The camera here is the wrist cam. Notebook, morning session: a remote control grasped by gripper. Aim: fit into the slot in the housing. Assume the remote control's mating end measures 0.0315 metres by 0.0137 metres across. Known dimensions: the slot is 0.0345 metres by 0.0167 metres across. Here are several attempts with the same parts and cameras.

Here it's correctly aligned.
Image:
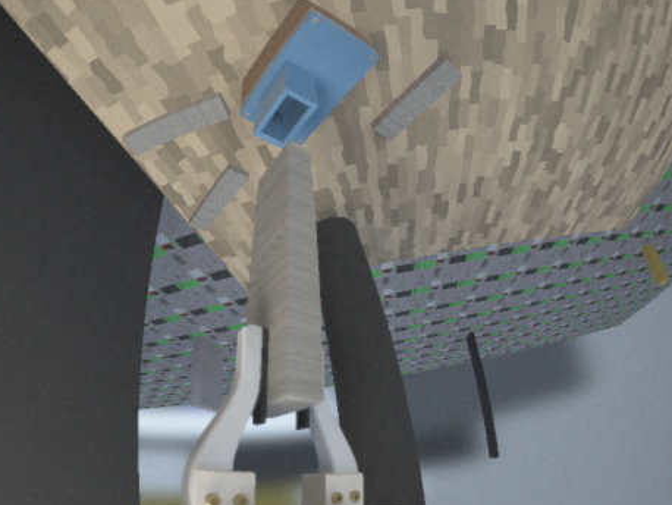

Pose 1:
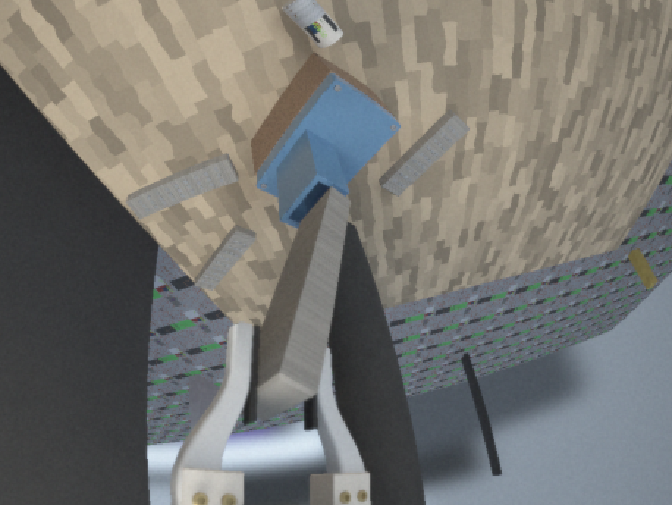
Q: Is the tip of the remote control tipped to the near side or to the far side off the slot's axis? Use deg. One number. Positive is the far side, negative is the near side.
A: 13

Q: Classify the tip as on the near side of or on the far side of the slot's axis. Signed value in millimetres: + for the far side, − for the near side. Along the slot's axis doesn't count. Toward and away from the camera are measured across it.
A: -6

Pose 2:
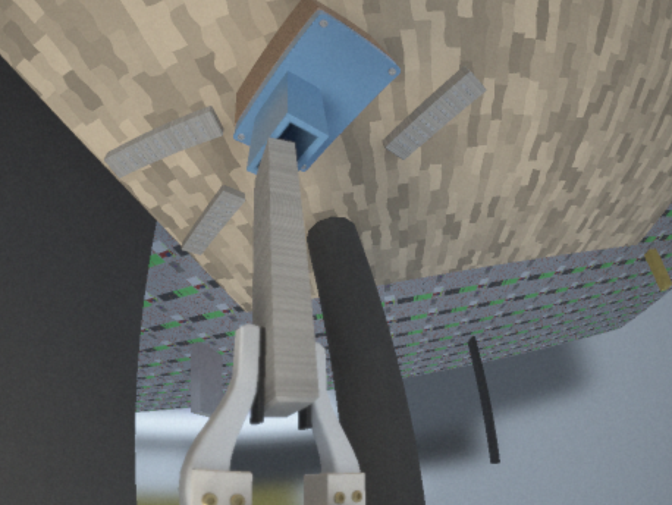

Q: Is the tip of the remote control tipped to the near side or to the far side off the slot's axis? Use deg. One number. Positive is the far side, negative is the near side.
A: -2

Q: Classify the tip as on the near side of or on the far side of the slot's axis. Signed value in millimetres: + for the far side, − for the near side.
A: 5

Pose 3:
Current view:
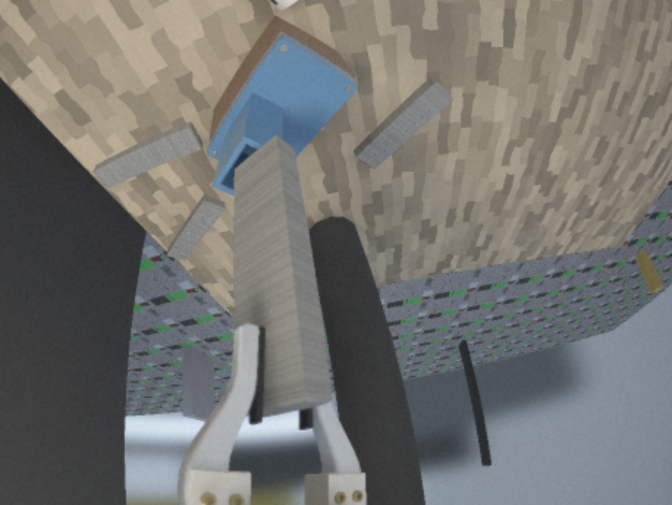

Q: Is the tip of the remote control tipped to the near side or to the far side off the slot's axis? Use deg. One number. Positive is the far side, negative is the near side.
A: -3

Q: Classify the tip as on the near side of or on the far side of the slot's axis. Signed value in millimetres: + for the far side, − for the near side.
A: -20

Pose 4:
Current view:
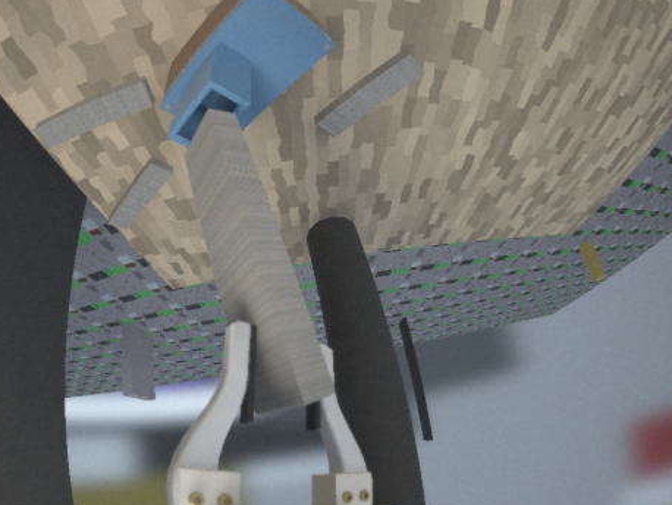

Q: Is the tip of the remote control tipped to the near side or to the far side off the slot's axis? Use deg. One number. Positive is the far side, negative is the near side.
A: -7

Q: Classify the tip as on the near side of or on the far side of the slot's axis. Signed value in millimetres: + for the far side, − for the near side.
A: -4

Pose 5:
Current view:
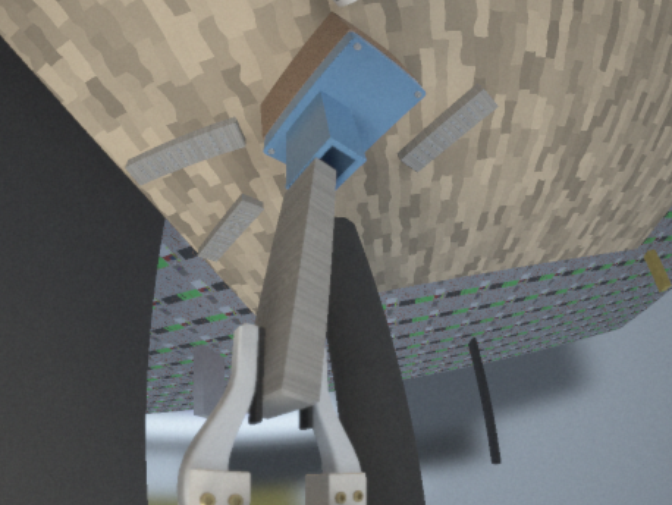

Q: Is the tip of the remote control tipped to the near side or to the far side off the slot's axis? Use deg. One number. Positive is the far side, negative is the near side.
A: 6

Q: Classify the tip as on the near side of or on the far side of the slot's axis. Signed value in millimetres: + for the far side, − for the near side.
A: 2
